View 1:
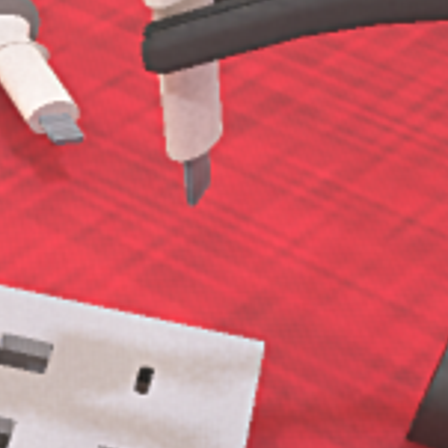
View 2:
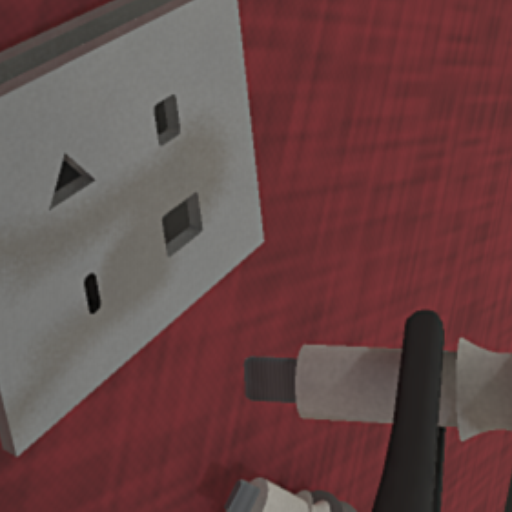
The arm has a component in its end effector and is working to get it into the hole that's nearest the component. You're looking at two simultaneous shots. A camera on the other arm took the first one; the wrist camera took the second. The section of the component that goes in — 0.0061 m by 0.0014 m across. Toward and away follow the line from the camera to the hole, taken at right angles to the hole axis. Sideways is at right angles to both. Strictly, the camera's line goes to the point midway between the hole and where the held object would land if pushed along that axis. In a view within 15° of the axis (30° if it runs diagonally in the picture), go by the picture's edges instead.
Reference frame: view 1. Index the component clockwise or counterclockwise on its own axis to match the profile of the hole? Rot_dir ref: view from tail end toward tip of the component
counterclockwise

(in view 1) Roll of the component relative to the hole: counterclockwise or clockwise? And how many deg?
clockwise, 15 degrees

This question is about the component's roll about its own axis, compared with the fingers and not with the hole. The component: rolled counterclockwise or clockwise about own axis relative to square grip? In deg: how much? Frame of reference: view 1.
clockwise, 16 degrees

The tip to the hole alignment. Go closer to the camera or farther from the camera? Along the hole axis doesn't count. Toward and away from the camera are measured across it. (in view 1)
closer
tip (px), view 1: (199, 194)
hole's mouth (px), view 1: (143, 380)
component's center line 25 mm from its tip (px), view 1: (183, 13)
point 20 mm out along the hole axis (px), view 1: (178, 261)
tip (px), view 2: (246, 378)
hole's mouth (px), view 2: (92, 293)
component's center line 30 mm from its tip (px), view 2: (466, 389)
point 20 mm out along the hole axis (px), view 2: (197, 338)
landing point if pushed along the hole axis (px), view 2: (94, 311)
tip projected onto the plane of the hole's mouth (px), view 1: (148, 368)

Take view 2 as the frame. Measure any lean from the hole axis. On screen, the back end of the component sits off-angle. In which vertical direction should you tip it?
Down
